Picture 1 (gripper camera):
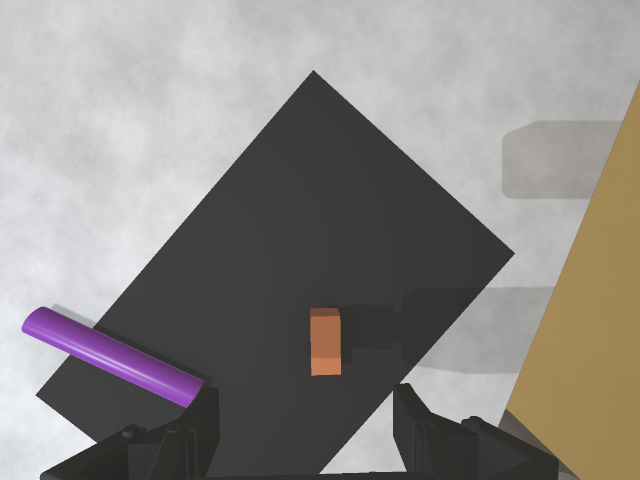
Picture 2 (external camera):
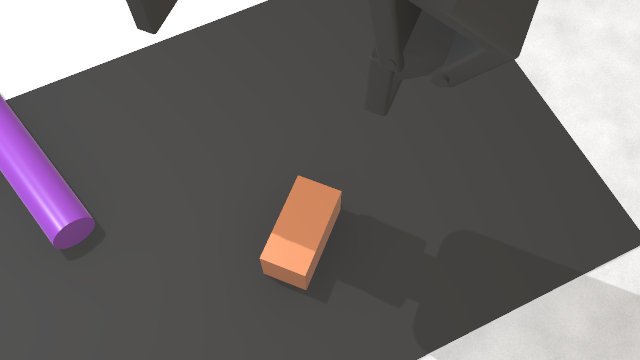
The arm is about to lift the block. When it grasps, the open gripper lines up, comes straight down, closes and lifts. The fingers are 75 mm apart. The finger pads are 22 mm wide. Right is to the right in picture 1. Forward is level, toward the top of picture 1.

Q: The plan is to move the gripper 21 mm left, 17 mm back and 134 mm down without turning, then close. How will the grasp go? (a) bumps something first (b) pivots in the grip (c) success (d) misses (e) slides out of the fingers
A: a

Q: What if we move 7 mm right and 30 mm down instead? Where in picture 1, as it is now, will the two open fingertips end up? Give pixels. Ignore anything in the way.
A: [248, 380] and [391, 377]

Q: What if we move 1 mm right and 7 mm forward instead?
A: [222, 397] and [395, 393]

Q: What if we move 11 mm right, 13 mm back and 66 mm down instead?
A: [264, 374] and [383, 372]

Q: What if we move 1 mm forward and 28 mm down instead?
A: [234, 381] and [379, 378]

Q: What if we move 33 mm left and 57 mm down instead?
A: [188, 360] and [314, 358]

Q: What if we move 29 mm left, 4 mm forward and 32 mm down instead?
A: [179, 372] and [323, 369]

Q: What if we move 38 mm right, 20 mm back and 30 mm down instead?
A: [307, 417] and [448, 413]
